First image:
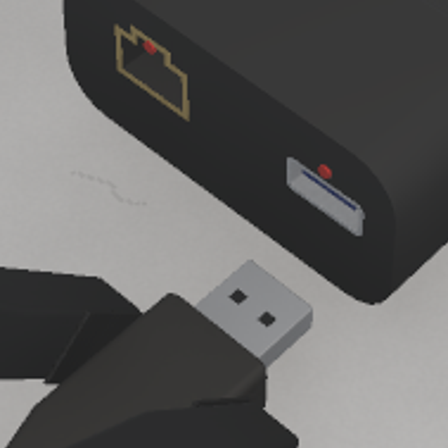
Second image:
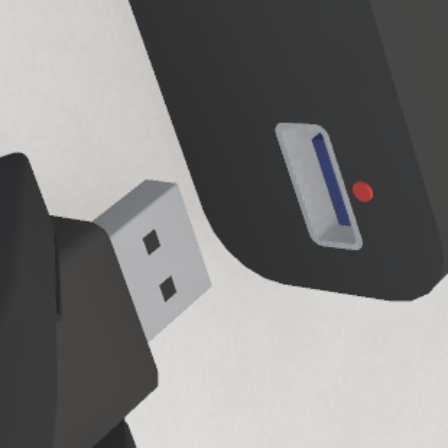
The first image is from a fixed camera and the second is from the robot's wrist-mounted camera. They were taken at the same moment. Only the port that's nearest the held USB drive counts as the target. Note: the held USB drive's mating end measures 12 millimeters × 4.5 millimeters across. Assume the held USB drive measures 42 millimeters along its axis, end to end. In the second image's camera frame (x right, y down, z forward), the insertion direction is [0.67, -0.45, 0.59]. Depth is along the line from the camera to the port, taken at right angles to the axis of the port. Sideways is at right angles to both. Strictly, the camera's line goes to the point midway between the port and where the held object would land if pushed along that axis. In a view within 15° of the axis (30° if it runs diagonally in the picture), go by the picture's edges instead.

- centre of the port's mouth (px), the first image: [324, 196]
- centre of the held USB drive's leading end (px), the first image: [281, 292]
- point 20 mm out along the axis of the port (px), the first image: [220, 286]
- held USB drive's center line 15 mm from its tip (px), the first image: [202, 361]
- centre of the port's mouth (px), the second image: [318, 186]
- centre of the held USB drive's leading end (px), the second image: [179, 232]
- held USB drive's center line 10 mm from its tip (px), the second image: [114, 286]
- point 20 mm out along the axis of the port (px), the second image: [191, 299]
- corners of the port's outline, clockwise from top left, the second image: [279, 128], [321, 130], [358, 244], [316, 239]
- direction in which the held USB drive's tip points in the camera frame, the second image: [0.67, -0.45, 0.59]
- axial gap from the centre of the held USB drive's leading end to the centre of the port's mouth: 9.1 mm
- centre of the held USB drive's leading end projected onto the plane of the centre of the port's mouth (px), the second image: [234, 186]
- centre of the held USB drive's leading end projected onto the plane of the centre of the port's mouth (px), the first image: [326, 252]
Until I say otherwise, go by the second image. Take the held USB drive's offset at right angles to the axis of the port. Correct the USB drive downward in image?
Yes
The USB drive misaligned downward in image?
No
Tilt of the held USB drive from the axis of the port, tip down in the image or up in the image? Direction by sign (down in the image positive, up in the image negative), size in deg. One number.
0
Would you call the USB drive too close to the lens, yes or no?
No
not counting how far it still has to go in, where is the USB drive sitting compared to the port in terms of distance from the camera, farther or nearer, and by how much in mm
farther, 9.9 mm
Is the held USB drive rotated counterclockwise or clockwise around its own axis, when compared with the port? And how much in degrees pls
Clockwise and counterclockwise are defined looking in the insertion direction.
1 degree clockwise
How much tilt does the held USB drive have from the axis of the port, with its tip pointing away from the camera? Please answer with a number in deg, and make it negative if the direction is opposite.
0
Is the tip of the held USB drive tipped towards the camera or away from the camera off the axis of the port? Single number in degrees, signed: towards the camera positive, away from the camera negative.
0
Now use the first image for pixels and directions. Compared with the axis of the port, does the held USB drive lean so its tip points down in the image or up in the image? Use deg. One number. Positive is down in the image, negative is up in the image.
0
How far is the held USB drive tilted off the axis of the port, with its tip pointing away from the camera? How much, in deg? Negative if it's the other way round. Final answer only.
0
